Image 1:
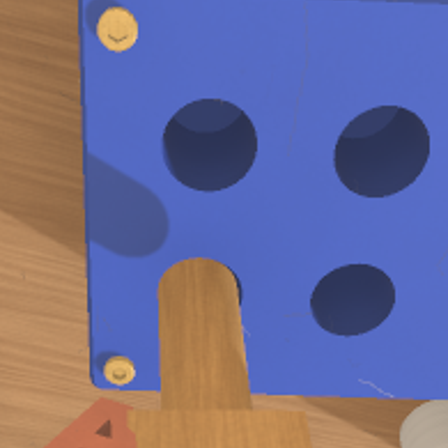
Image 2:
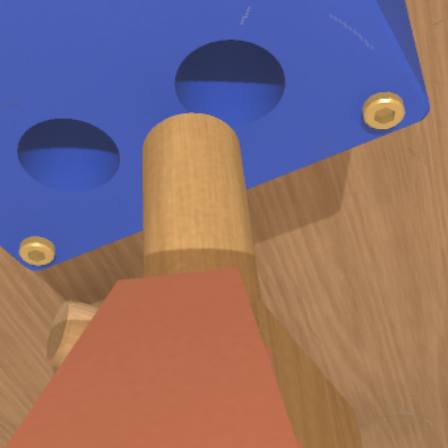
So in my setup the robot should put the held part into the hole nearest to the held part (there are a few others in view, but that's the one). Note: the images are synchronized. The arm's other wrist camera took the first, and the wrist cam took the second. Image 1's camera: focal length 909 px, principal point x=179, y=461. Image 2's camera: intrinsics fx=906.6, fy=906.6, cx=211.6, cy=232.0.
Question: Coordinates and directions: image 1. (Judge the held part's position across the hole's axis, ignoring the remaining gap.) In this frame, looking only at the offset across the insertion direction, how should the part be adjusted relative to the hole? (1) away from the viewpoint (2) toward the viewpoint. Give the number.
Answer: 1

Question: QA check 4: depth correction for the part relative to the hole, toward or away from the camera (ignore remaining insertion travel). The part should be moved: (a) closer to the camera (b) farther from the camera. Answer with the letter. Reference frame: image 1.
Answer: b

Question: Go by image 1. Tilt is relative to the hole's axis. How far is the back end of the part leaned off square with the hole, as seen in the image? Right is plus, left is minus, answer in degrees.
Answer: 1.7°

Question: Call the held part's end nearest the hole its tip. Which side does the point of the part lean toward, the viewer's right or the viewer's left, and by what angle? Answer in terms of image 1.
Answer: The viewer's left, 1.7°

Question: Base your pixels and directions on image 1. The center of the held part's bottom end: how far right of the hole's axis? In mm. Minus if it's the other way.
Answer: -0.4

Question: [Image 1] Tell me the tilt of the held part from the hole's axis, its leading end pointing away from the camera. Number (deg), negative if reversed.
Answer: -5.7

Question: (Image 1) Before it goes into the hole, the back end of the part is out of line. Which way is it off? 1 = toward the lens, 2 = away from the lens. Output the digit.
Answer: 2
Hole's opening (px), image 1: x=200, y=295
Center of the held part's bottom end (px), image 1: x=197, y=290
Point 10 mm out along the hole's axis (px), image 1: x=201, y=329
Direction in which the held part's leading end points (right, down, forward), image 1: [-0.03, -0.74, 0.67]
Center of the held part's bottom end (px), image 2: x=191, y=152
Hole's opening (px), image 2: x=229, y=84
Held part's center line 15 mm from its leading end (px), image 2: x=197, y=235
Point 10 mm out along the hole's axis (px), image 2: x=230, y=137
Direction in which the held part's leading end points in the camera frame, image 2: [-0.07, -0.70, 0.71]
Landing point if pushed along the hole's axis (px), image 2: x=192, y=107
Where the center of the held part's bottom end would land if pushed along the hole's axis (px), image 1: x=196, y=262

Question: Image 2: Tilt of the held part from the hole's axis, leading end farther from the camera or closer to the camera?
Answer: Farther

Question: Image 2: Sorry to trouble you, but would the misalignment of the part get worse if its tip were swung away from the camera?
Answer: Yes
